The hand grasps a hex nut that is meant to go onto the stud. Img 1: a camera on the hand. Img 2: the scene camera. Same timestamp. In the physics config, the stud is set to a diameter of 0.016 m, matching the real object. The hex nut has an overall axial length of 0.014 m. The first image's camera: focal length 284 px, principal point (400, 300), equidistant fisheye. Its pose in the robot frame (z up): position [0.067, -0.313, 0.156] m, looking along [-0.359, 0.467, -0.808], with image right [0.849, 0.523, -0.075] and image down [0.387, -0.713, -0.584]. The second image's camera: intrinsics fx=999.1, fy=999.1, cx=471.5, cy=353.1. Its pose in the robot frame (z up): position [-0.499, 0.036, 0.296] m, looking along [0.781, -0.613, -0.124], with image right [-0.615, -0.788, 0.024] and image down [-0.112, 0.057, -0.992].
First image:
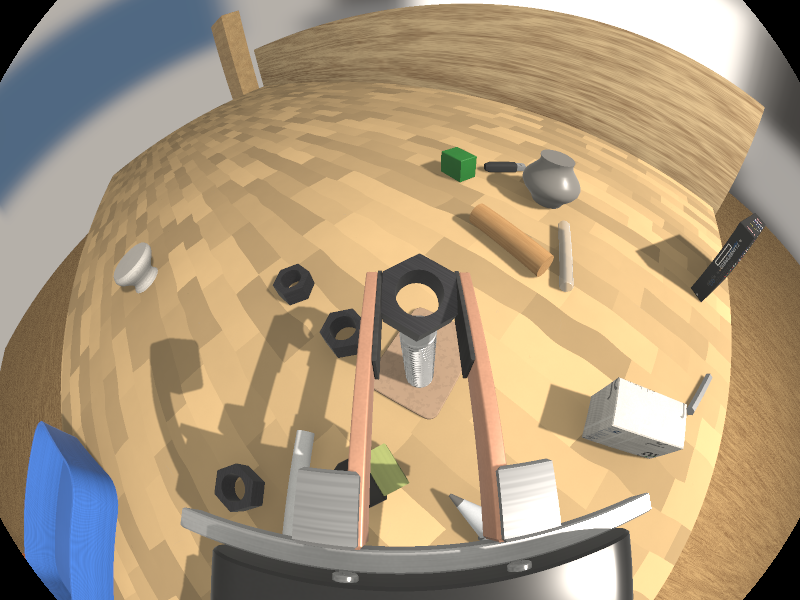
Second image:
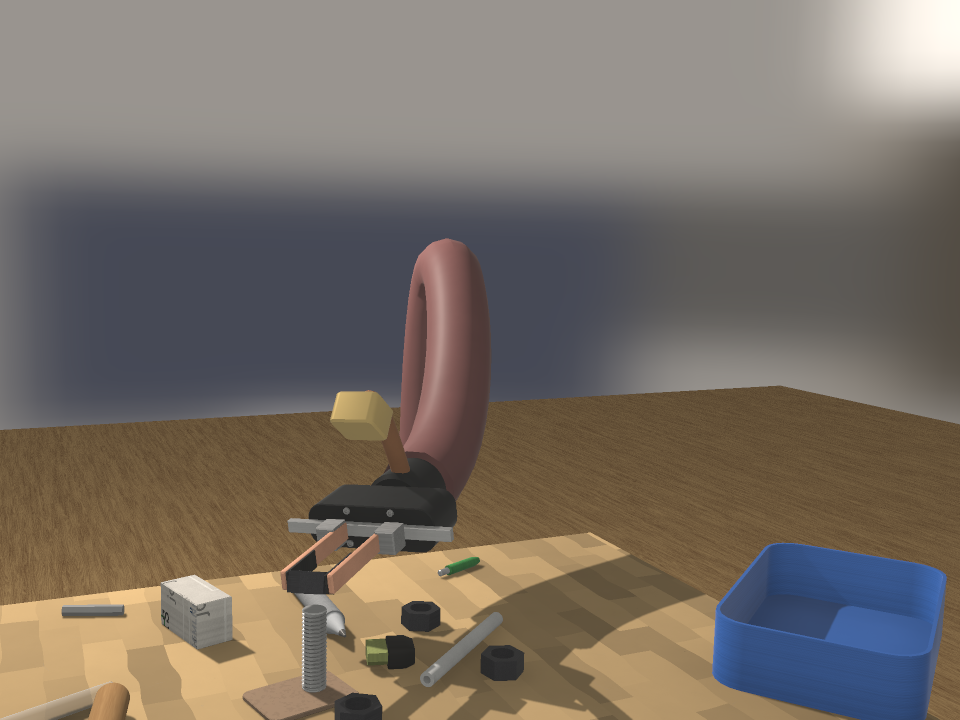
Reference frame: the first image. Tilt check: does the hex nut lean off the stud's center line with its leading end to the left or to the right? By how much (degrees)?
left, 5°

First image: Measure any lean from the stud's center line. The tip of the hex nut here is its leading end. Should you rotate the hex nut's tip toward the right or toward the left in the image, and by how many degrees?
Toward the right, 5°

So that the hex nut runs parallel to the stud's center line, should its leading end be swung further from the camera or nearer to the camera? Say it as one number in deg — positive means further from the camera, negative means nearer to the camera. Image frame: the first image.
-19

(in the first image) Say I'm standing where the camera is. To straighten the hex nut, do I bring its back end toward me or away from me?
Away

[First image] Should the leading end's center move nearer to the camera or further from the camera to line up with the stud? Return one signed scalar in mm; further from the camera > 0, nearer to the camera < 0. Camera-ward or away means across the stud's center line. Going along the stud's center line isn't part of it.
-5.1

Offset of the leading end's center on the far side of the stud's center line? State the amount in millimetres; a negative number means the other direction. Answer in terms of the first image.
5.1
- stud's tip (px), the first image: (418, 330)
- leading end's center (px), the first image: (416, 303)
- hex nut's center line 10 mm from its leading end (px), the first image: (418, 295)
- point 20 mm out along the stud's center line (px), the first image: (416, 302)
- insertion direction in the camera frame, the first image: [0.07, 0.58, 0.81]
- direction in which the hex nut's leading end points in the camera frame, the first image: [-0.02, 0.29, 0.96]
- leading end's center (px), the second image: (310, 593)
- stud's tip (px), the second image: (314, 608)
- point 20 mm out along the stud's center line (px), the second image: (314, 578)
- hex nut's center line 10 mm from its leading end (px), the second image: (312, 577)
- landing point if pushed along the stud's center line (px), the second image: (310, 611)
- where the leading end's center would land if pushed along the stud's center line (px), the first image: (417, 319)

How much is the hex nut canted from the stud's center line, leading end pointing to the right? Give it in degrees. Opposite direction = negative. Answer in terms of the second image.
-5
